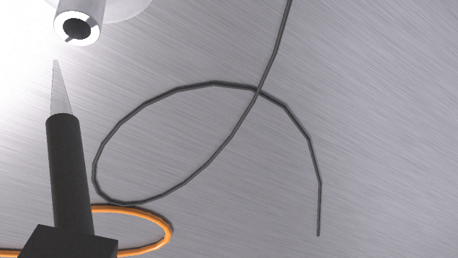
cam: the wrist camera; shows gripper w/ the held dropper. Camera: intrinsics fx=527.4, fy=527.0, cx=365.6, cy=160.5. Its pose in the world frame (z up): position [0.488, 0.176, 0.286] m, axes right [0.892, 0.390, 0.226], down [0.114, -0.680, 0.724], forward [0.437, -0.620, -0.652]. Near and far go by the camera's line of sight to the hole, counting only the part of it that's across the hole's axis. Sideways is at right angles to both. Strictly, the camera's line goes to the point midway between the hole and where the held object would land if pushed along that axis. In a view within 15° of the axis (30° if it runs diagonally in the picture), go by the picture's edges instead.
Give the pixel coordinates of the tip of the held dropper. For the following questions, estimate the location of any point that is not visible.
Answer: (55, 61)

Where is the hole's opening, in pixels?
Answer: (77, 29)

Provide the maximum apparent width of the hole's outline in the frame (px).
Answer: 29

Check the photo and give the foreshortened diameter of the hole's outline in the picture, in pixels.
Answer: 21

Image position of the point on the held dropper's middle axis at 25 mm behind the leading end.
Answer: (60, 107)

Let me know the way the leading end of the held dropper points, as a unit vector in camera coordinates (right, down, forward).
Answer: [-0.40, -0.73, 0.55]

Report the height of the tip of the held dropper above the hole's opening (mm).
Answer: 6.3

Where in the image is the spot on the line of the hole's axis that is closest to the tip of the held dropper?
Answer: (74, 38)

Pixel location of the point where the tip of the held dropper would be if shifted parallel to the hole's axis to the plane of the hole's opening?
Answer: (58, 50)

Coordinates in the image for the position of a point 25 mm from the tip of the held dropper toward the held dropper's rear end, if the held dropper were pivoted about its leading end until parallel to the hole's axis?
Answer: (43, 106)

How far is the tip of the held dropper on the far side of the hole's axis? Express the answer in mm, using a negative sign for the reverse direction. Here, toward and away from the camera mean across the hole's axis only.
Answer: 11.9

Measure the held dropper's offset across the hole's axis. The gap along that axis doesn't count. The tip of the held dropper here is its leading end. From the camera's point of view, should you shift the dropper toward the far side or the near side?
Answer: The near side

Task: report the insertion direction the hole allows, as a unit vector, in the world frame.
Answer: [0.00, 0.00, -1.00]

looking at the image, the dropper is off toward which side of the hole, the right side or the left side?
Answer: the left side

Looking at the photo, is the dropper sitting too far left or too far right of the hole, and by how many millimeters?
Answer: Too far left, 4.1 mm

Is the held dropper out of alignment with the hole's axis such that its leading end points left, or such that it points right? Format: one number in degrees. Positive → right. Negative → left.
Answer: -11

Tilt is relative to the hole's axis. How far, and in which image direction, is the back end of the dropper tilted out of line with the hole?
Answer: 11° to the right

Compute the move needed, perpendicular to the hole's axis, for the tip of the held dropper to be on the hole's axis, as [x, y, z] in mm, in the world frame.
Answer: [5.6, 11.2, 0.0]
